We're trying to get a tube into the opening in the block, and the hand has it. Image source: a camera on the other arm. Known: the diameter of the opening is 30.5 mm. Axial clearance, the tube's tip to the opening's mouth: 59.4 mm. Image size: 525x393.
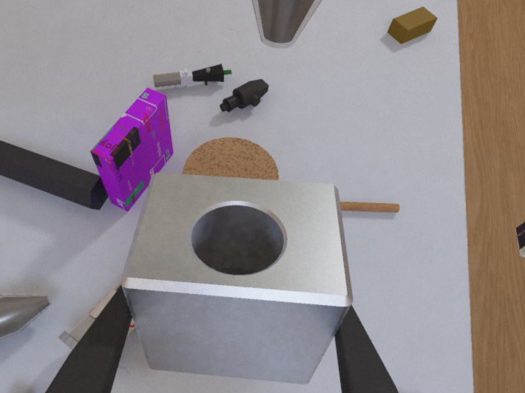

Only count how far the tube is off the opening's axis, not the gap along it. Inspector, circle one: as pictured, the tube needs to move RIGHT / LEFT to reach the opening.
Left
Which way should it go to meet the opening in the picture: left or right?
Left
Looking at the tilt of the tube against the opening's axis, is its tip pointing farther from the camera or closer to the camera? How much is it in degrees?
1° closer
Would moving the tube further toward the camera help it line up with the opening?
Yes
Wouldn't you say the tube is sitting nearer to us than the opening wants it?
No
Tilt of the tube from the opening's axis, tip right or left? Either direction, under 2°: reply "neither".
left
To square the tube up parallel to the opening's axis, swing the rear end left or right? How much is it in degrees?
3° left
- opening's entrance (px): (237, 235)
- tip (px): (277, 40)
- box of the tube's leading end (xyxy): [260, 33, 294, 48]
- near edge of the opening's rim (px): (233, 272)
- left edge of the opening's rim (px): (191, 231)
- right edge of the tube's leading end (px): (294, 42)
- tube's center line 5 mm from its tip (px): (282, 13)
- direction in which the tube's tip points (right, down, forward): [-0.05, 0.61, 0.79]
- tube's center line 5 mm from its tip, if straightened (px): (280, 13)
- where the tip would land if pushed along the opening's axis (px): (253, 232)
